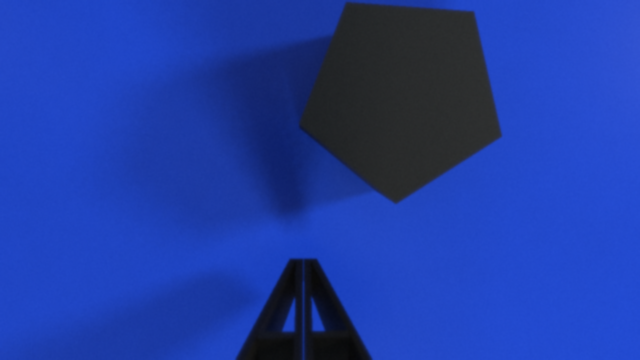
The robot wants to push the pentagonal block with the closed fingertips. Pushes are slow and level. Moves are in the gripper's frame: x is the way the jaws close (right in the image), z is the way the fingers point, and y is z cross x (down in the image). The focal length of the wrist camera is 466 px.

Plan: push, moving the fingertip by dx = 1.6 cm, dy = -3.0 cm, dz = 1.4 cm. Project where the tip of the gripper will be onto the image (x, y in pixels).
(368, 141)

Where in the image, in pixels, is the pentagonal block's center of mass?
(391, 102)

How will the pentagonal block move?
It slides along with almost no turn.

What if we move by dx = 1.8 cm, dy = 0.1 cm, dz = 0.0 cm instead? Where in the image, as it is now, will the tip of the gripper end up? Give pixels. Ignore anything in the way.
(377, 276)

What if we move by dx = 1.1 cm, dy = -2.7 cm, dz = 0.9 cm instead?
(349, 162)

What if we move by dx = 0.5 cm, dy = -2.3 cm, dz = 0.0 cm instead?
(323, 194)

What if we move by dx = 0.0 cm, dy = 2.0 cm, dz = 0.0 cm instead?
(303, 332)

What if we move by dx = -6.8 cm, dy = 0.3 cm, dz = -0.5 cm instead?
(17, 304)
